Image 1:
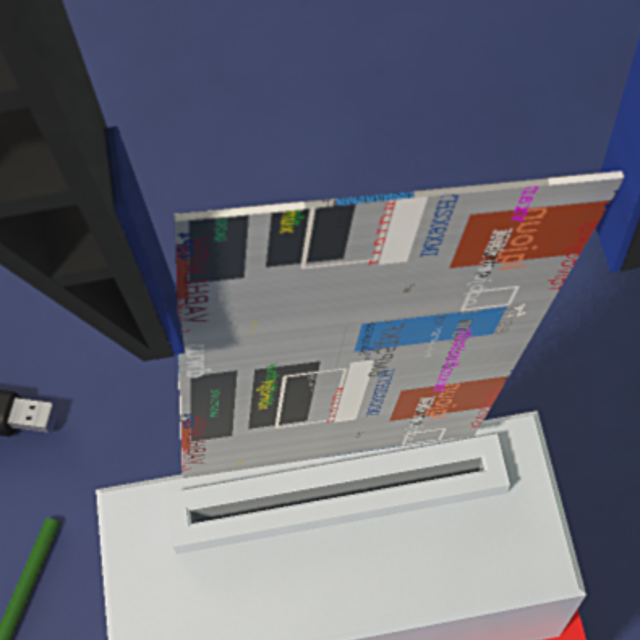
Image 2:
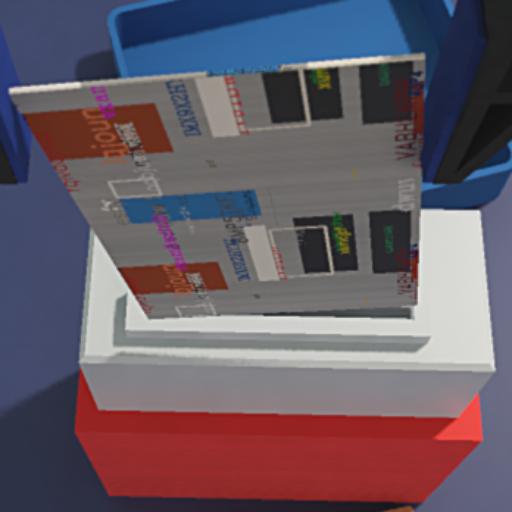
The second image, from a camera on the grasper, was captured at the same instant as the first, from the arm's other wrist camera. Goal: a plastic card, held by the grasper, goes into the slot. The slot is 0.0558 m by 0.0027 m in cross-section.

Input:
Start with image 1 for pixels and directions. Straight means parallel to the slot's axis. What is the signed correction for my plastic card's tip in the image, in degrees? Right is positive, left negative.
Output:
9°
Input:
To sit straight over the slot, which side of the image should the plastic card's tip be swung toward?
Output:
Right
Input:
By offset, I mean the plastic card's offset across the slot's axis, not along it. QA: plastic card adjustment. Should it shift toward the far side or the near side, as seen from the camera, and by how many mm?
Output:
Near side, 4 mm
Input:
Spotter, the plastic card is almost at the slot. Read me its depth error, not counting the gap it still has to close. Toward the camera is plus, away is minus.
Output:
-4 mm
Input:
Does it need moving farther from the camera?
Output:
No.
